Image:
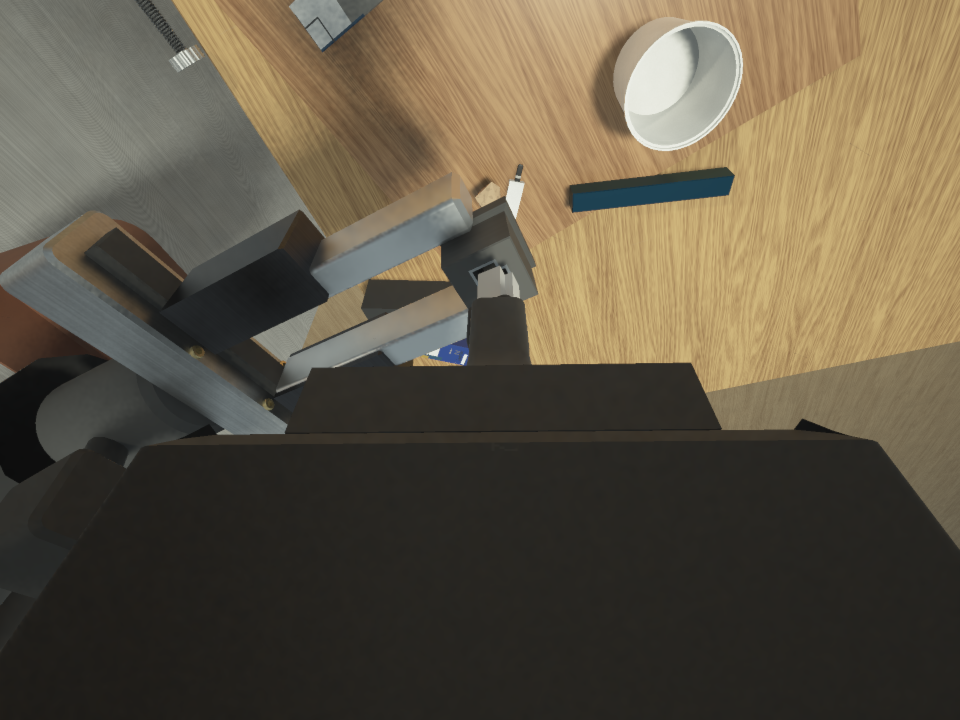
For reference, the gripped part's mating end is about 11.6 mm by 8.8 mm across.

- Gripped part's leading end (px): [497, 285]
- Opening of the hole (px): [491, 282]
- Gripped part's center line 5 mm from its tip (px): [497, 295]
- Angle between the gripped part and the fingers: 0°
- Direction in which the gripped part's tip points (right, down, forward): [0.01, -0.70, 0.72]
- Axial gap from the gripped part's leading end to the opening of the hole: 7.8 mm
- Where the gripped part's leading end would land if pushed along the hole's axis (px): [495, 270]
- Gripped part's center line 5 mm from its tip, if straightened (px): [499, 295]
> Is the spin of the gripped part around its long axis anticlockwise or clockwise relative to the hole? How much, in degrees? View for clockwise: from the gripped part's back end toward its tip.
0°
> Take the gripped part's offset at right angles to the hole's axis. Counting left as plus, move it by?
1.6 mm
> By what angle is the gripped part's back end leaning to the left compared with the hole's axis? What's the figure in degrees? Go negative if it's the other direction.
5
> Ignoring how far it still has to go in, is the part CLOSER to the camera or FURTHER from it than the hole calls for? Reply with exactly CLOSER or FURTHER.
CLOSER
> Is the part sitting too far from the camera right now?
No
